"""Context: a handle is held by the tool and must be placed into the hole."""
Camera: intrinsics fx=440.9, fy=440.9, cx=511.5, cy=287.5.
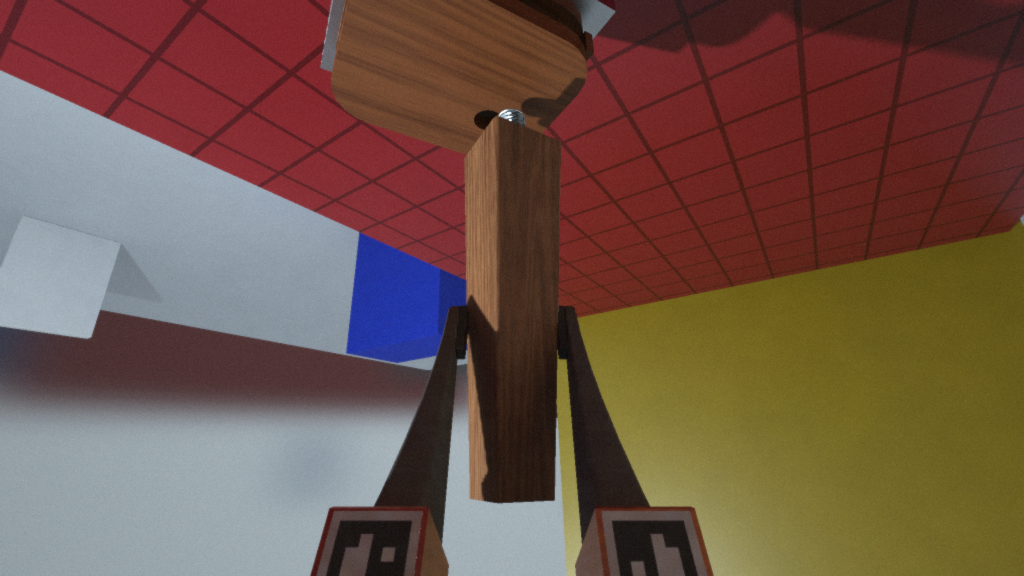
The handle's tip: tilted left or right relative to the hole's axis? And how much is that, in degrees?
Right, 1°
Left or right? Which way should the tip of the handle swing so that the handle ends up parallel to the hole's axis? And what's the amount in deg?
Left, 1°
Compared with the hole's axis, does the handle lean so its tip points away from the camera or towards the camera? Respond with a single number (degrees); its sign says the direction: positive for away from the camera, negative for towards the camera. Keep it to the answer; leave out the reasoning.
1
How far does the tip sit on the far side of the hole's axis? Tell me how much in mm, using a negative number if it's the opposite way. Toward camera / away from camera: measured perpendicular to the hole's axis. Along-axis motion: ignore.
-8.4
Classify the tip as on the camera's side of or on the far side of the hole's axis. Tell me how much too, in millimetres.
Camera's side, 8.4 mm
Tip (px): (511, 117)
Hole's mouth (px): (488, 120)
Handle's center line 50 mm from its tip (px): (511, 243)
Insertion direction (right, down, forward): [-0.02, -0.94, 0.35]
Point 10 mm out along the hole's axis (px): (488, 142)
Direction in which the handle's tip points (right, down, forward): [0.00, -0.93, 0.37]
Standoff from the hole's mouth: 6.4 mm
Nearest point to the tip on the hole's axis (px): (488, 134)
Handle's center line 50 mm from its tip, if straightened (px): (515, 244)
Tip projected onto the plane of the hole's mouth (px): (511, 103)
